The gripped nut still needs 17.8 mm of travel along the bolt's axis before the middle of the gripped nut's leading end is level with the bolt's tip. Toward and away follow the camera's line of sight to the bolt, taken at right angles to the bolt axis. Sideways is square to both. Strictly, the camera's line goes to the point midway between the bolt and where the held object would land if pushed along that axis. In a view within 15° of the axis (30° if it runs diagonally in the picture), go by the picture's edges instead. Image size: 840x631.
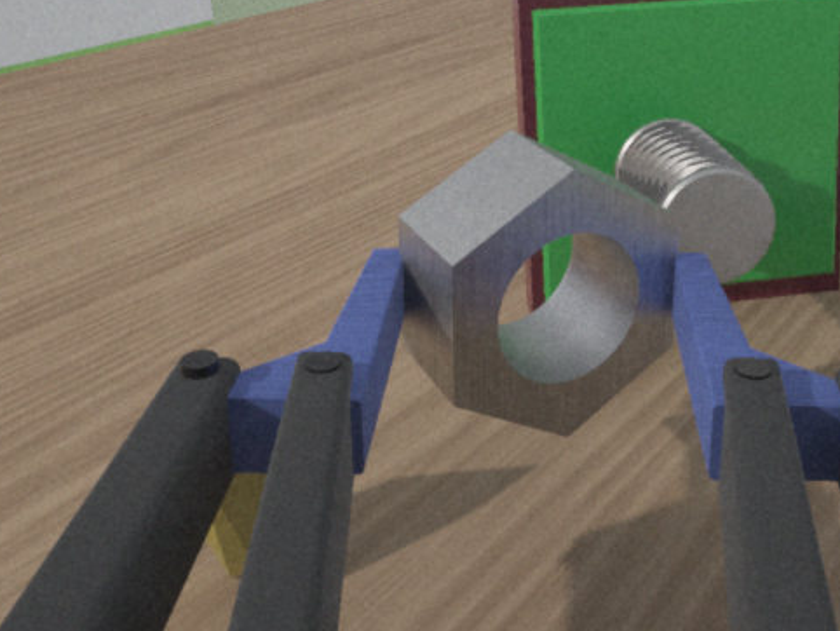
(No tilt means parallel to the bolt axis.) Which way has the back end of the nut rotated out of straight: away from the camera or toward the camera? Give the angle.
Away from the camera, 13°
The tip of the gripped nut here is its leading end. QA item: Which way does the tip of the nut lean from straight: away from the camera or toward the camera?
The tip leans 13° toward the camera.
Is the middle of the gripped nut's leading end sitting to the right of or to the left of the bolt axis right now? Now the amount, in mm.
left, 33.8 mm
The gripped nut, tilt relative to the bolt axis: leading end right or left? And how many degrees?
left, 16°
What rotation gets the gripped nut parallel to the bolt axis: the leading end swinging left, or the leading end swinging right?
right
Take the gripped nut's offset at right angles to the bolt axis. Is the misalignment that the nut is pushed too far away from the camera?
No
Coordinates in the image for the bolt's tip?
[717, 228]
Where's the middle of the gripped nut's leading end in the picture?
[508, 257]
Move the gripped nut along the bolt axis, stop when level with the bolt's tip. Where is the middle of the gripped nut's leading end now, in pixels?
[496, 219]
